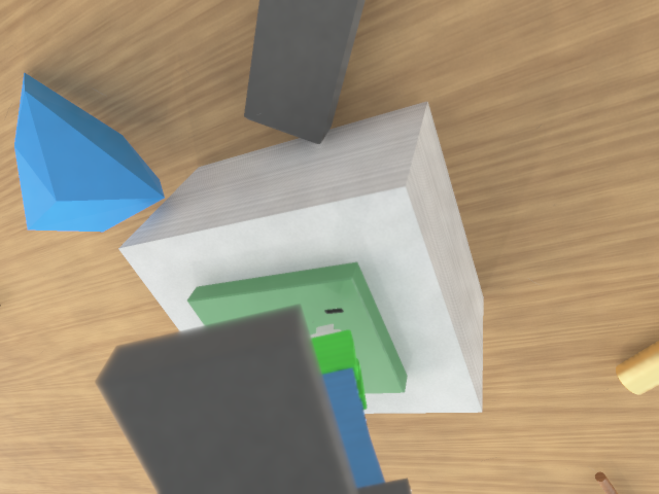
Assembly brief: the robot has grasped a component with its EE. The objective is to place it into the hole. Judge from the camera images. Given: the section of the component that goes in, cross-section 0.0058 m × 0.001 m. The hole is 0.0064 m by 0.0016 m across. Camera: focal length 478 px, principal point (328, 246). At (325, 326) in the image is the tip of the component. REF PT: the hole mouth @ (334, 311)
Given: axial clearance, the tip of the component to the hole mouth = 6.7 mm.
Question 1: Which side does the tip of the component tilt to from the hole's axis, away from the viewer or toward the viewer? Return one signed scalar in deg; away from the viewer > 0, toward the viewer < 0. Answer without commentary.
18
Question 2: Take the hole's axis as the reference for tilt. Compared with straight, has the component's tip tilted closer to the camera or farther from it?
Farther from the camera.
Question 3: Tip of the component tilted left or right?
Left
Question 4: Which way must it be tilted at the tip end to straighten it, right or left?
right
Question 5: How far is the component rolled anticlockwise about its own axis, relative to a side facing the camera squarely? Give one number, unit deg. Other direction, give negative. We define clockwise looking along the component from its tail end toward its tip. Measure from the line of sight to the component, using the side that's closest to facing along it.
10
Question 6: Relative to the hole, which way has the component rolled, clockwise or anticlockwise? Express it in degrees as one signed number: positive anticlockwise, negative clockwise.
-7
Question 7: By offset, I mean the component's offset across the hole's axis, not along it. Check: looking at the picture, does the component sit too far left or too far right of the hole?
Too far left
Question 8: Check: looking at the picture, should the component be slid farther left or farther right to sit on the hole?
Farther right
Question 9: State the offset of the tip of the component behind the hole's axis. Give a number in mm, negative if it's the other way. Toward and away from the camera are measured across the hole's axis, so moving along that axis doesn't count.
1.3
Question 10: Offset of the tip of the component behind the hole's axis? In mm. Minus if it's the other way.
1.3
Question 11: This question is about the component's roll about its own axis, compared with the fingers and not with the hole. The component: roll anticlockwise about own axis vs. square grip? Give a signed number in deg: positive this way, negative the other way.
0
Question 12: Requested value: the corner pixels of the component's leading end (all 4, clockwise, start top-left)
(316, 327), (333, 323), (334, 326), (317, 329)
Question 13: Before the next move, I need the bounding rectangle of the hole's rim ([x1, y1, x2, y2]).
[325, 308, 342, 313]
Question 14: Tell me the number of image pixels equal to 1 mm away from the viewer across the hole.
2.0
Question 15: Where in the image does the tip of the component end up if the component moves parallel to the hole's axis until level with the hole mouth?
(330, 312)
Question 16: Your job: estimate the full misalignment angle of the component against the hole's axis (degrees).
22
